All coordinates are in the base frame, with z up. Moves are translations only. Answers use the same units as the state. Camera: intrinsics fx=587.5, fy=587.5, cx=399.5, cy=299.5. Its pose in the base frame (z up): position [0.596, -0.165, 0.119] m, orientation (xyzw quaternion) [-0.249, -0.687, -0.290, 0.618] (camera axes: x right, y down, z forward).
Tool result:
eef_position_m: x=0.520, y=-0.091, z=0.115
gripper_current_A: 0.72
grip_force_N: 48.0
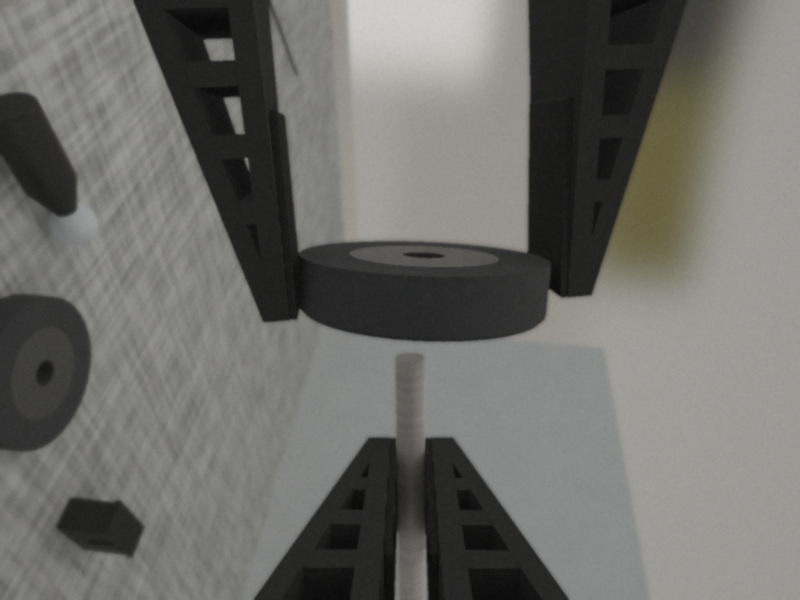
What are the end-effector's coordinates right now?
x=0.520, y=-0.091, z=0.115
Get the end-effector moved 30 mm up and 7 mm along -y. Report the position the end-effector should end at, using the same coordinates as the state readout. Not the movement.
x=0.520, y=-0.098, z=0.145
